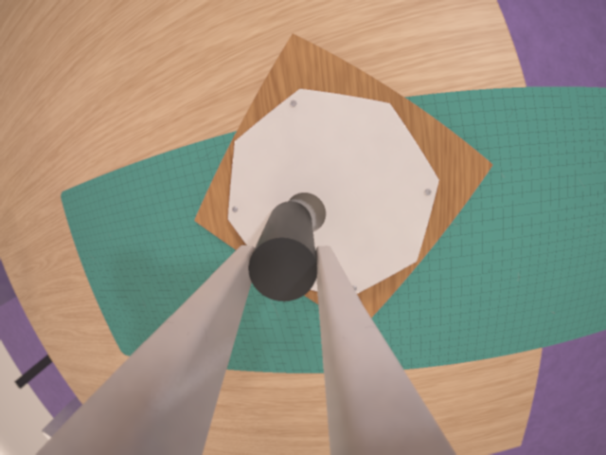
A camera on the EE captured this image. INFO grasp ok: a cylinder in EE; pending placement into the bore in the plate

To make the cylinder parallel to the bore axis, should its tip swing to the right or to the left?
right
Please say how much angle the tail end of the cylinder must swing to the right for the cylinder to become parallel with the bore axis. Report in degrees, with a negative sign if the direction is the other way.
-13
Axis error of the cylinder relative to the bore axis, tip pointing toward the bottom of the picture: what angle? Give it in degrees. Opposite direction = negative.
3
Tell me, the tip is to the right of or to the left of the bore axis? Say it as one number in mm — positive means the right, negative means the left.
-7
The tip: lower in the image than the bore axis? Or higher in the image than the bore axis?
lower
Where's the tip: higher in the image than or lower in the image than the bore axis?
lower
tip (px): (290, 222)
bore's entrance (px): (305, 213)
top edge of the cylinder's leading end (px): (290, 201)
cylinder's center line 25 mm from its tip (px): (288, 233)
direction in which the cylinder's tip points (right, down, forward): [0.00, -0.26, 0.97]
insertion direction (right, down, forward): [0.22, -0.31, 0.93]
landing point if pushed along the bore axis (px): (294, 218)
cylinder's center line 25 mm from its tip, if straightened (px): (278, 235)
